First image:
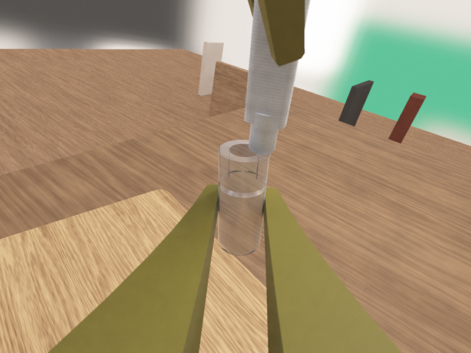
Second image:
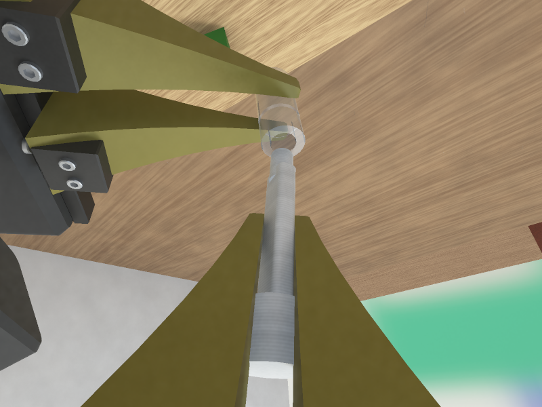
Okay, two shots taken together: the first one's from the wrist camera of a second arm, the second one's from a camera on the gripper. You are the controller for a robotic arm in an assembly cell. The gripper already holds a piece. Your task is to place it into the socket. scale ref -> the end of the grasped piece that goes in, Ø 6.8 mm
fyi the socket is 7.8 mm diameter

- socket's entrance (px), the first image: [244, 150]
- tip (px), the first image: [261, 147]
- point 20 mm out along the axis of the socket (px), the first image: [249, 67]
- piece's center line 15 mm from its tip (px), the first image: [269, 91]
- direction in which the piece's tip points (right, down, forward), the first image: [-0.06, 0.77, 0.64]
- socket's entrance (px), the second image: [283, 143]
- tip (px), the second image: [282, 155]
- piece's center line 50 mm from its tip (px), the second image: [273, 322]
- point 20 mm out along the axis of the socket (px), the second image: [292, 195]
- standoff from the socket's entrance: 0.7 mm
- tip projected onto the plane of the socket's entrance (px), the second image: [281, 154]
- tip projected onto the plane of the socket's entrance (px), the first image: [261, 149]

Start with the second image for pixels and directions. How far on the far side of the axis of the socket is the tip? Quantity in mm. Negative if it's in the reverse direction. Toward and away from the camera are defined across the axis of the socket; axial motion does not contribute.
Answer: +4.3

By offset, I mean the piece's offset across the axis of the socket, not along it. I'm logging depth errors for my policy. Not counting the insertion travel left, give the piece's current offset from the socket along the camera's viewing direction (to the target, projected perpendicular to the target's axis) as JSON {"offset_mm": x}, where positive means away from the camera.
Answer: {"offset_mm": 4.3}

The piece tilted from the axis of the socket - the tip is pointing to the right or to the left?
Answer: right

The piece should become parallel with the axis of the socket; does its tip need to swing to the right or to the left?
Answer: left

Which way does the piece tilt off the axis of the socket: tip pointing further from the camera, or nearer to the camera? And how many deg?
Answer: further, 2°

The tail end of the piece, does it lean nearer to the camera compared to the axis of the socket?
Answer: yes

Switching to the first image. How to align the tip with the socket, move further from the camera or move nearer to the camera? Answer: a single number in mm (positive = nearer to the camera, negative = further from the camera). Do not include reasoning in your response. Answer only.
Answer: +0.8

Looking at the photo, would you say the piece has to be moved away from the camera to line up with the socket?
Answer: No
